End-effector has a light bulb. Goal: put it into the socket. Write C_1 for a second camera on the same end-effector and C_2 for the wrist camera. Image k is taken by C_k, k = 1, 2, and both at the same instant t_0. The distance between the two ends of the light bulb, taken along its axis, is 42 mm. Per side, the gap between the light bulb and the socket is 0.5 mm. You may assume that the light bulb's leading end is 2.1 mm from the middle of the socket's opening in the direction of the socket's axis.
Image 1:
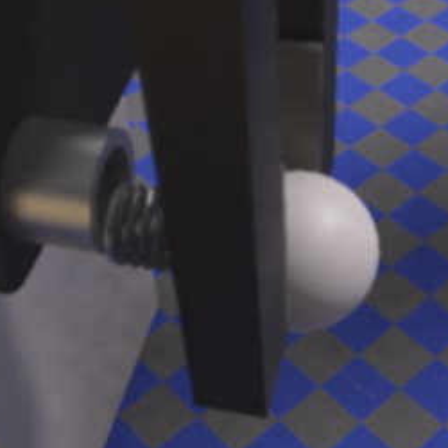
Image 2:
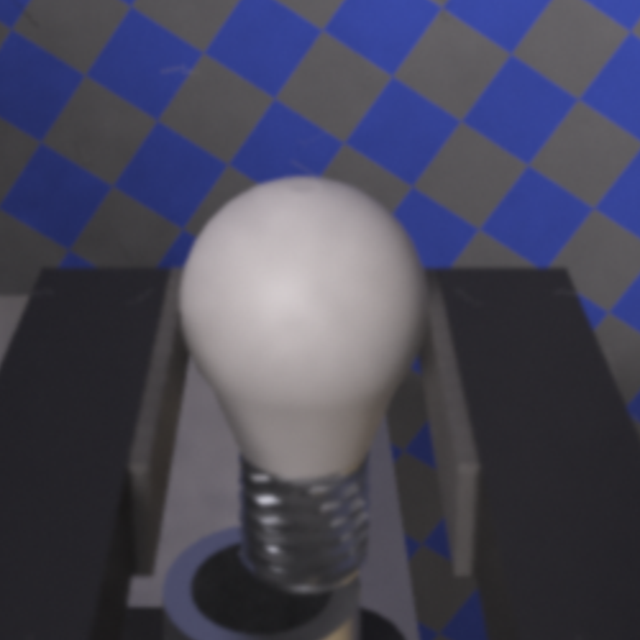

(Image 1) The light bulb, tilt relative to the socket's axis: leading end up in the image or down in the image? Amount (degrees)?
0.0 degrees
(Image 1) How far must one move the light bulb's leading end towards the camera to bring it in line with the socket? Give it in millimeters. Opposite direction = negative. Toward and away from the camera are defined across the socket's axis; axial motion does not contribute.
-1
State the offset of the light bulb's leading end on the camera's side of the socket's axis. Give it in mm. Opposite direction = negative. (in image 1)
1
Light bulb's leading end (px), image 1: (118, 222)
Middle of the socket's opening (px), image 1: (113, 191)
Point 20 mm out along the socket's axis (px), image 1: (231, 210)
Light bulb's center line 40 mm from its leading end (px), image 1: (363, 262)
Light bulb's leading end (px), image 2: (304, 554)
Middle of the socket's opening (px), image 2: (261, 584)
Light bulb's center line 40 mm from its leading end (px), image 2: (304, 205)
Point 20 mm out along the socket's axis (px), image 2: (260, 416)
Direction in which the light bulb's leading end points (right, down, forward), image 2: [0.00, 0.97, 0.26]
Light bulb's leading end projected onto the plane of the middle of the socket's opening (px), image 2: (304, 570)
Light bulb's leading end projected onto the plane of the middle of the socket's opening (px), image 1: (106, 220)
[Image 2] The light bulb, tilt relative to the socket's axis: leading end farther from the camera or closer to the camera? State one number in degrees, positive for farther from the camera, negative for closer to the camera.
0.0
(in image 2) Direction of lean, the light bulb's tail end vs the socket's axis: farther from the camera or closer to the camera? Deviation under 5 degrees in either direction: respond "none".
none
